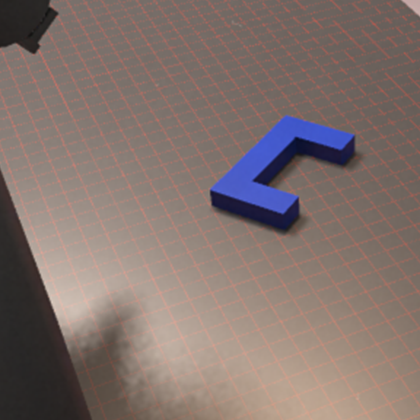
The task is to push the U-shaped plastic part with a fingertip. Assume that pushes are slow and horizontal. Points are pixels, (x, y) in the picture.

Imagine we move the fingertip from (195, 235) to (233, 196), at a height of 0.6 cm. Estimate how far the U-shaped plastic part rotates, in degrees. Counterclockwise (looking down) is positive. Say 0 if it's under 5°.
0
